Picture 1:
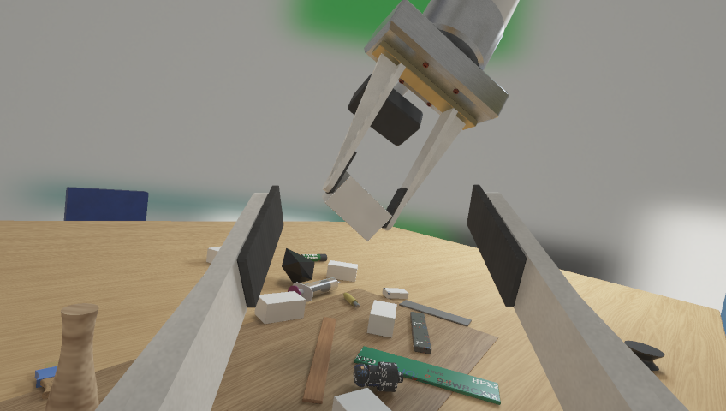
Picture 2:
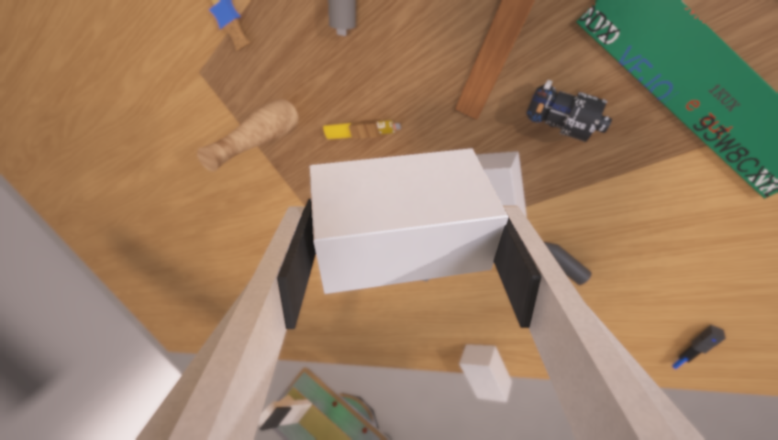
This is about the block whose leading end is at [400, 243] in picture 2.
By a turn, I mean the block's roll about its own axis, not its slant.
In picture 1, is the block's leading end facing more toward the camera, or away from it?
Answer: toward

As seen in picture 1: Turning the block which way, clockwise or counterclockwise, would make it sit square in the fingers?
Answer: counterclockwise

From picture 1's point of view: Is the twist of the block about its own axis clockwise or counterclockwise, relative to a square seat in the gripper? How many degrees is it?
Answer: 9.6° clockwise

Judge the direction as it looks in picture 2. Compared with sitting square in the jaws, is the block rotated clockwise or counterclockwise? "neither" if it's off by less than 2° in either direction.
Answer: counterclockwise

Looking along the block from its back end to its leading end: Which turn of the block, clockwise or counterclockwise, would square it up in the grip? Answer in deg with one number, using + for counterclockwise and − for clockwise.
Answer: -9.6
